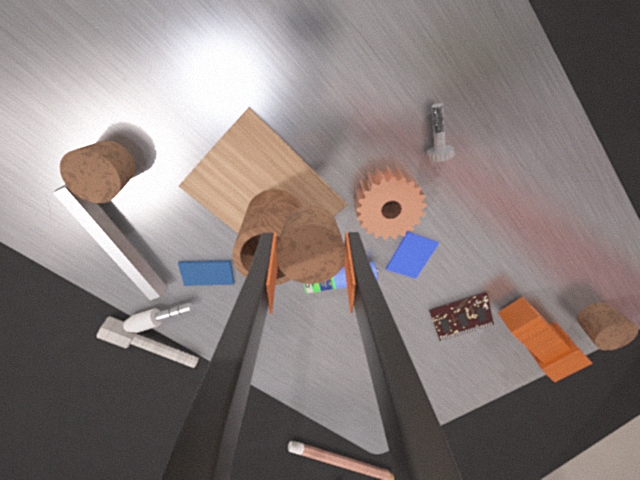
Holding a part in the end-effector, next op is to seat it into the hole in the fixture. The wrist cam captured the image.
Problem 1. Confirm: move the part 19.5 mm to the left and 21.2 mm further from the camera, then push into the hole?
Yes. It's already straight, so go ahead.

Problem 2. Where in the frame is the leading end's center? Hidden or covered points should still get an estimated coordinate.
[310, 229]

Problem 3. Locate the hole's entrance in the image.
[268, 257]

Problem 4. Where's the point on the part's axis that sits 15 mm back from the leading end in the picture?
[310, 245]

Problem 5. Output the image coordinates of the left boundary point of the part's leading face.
[284, 226]

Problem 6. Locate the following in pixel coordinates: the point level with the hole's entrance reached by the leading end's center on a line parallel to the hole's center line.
[310, 225]

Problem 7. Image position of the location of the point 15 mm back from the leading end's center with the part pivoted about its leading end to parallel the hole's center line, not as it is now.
[310, 246]
